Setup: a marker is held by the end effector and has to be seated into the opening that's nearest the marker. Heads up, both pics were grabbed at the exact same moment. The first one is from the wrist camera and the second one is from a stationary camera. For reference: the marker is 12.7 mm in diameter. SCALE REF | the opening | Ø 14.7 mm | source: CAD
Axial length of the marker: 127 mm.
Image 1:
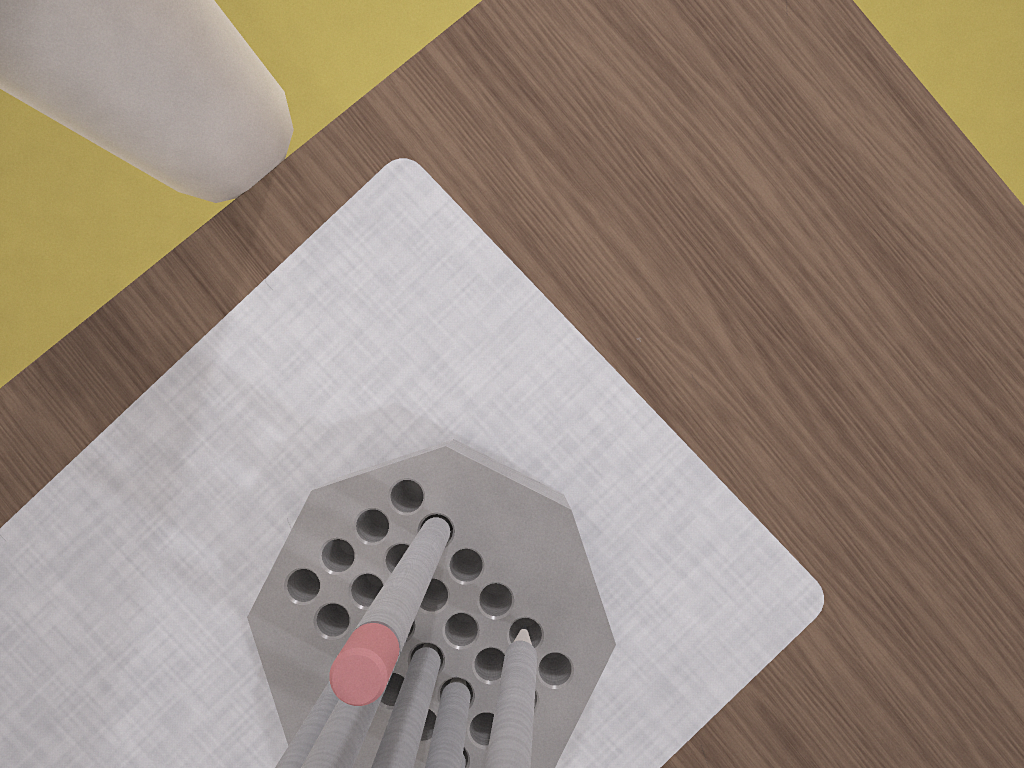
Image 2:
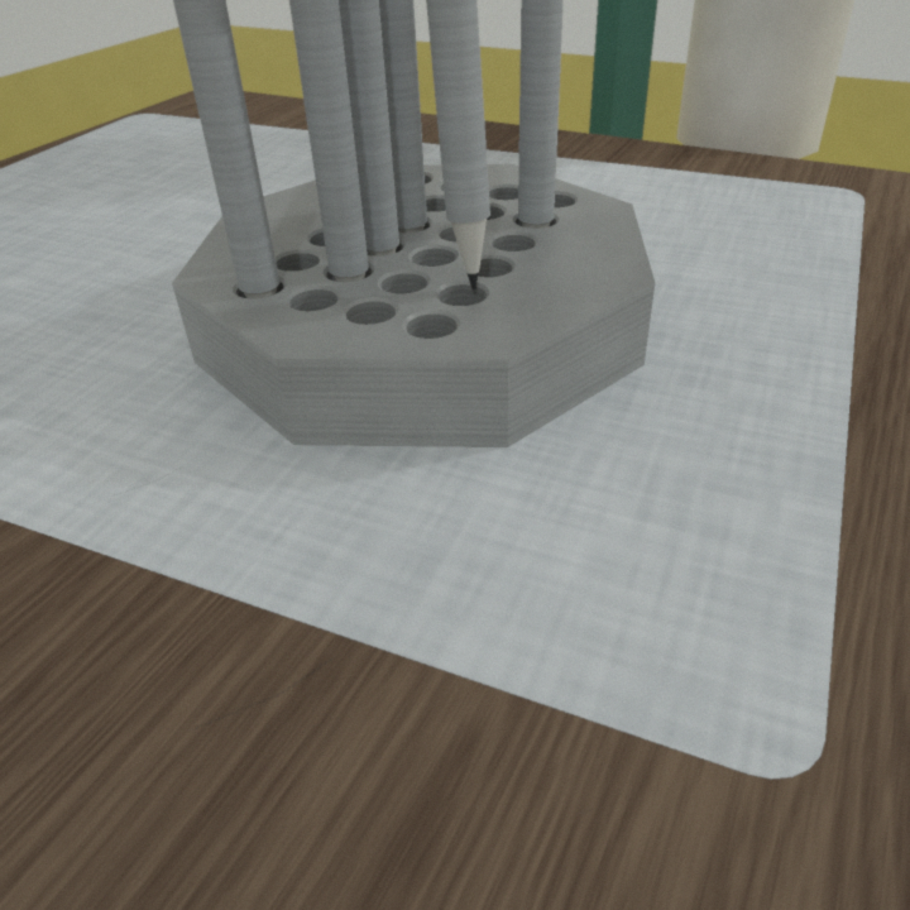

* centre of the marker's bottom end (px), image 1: [524, 626]
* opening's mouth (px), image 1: [525, 635]
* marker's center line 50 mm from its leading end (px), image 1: [515, 705]
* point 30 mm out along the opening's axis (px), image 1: [527, 677]
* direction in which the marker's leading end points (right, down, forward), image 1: [0.09, 0.00, 1.00]
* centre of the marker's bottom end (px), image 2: [474, 289]
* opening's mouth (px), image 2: [462, 292]
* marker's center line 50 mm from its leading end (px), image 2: [460, 115]
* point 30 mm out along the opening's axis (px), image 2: [458, 195]
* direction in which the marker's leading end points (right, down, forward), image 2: [0.08, 0.82, 0.56]
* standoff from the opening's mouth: 0.2 mm
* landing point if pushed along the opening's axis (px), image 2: [474, 289]
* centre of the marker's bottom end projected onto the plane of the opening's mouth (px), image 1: [524, 626]

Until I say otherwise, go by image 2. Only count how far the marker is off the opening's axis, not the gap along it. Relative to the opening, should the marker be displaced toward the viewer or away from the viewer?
Toward the viewer

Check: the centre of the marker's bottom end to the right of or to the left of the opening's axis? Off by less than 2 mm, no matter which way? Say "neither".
right

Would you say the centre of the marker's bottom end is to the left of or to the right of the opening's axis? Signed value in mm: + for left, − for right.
-3.6

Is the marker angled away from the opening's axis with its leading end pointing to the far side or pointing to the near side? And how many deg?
near side, 4.4 deg

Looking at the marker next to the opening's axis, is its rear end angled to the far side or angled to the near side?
far side

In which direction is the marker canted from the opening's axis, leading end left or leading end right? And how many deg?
right, 2.9 deg

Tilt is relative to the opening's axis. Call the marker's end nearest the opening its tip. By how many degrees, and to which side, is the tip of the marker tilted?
2.9° to the right

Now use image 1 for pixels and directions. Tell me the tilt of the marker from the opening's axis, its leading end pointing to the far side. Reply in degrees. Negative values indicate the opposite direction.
-0.7

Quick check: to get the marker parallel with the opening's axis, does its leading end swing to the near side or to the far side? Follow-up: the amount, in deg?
far side, 0.7 deg

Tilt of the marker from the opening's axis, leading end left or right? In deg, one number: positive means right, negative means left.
5.3

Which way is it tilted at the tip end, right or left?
right
